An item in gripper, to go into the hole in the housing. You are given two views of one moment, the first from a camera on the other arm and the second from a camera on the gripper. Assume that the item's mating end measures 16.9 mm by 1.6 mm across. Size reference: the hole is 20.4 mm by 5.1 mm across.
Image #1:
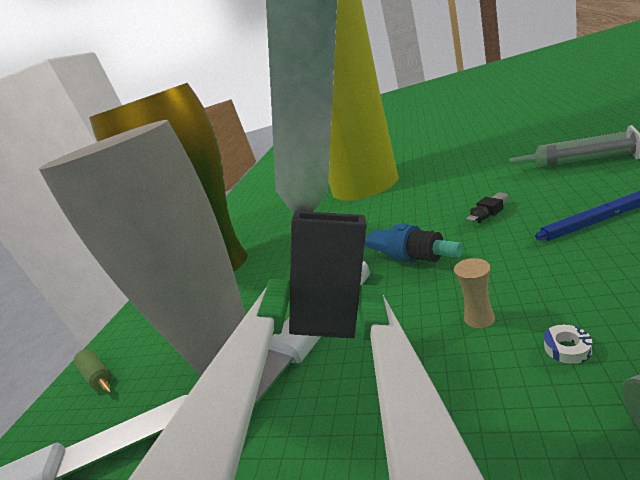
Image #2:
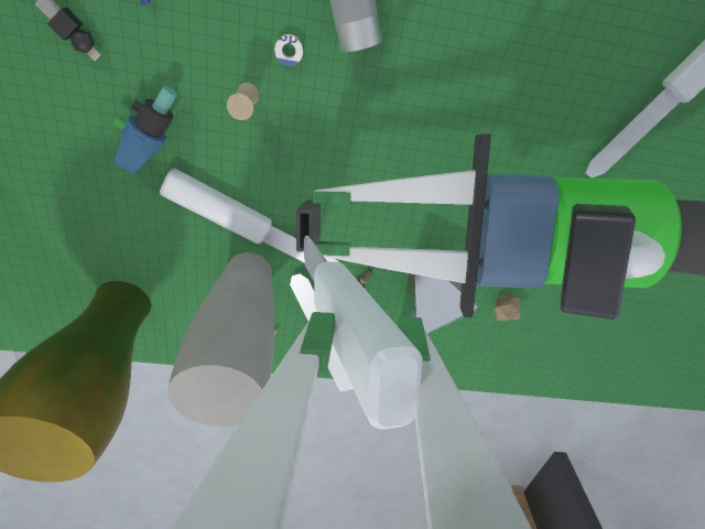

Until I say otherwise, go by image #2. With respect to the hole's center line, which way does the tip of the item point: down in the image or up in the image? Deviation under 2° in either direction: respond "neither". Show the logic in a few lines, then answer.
Tip at [304, 247]
50 mm back along its center line: [319, 271]
If it were straight, that would be at [290, 271]
The difference has a component of 1.2 px down in the image
At about 2.05 px/mm, that's 1.2 / 2.05 = 0.6 mm
Its rear end leans asin(0.6 / 50) = 1° that way, so its tip points up in the image
So: neither
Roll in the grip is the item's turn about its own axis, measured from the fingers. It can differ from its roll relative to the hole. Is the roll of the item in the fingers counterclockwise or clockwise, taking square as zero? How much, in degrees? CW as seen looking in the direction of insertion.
0°
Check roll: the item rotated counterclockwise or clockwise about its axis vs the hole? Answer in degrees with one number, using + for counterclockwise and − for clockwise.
-1
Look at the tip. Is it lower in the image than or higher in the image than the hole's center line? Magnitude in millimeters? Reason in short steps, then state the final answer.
Tip at [304, 247], hole at [304, 230]
Gap along the axis ≈ 1.8 mm
Pushed straight in, it lands at [304, 246]
Its miss has a component of 15.9 px down in the image
Scale that way ≈ 1.69 px/mm
Offset = 15.9 / 1.69 = 9.4 mm
So: lower, 9.4 mm
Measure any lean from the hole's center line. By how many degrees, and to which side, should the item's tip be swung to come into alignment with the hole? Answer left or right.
16 degrees, right
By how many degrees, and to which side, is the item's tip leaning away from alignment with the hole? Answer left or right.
16 degrees, left
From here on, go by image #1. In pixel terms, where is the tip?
[301, 210]
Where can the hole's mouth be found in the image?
[329, 217]
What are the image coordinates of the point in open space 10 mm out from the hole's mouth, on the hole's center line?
[331, 188]
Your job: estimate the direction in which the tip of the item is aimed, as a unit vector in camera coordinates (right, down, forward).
[-0.03, 0.77, 0.64]
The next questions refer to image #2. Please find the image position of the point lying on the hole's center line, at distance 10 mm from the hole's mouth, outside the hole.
[302, 234]
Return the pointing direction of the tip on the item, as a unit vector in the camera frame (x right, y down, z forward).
[-0.25, -0.26, 0.93]
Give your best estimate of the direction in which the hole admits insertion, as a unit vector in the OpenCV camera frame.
[0.03, -0.26, 0.97]
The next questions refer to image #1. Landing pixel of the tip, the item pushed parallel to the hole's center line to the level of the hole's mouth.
[301, 215]
